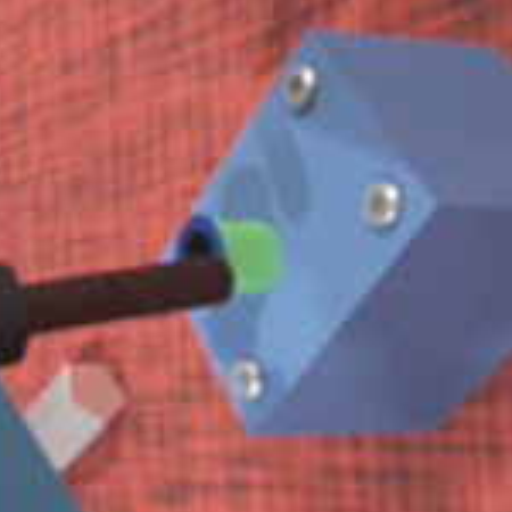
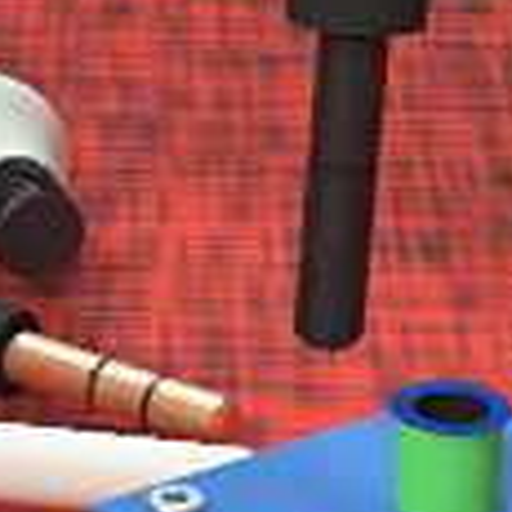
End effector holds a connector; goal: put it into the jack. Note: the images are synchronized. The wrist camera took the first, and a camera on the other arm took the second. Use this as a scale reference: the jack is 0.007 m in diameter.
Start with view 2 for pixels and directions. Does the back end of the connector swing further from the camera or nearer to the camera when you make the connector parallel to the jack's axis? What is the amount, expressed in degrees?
8.5 degrees nearer
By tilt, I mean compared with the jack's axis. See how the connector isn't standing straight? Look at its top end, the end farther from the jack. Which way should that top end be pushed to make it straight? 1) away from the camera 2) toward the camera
2
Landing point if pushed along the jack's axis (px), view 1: x=252, y=278
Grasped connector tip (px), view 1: x=224, y=278
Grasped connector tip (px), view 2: x=327, y=343
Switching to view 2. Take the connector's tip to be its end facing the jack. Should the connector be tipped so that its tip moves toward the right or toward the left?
Its tip should move toward the right.
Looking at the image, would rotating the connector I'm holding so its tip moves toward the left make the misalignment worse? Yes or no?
Yes
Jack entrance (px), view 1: x=197, y=255
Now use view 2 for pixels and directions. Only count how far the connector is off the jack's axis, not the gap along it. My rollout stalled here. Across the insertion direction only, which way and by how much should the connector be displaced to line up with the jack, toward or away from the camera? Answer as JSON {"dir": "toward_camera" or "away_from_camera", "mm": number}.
{"dir": "toward_camera", "mm": 3}
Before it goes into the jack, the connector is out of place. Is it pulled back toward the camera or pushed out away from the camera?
Pushed out
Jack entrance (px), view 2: x=451, y=408
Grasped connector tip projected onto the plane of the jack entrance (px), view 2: x=325, y=385
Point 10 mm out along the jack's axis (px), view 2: x=456, y=307
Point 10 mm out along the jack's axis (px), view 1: x=133, y=253
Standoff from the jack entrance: 4 mm
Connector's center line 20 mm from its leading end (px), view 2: x=345, y=130
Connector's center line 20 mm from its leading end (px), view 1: x=81, y=301
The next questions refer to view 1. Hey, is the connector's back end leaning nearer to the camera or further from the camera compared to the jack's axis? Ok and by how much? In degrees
2.3 degrees further
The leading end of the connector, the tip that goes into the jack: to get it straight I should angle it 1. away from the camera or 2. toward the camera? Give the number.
1
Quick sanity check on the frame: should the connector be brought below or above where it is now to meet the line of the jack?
Above
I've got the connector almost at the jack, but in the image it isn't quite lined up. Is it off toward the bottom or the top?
bottom
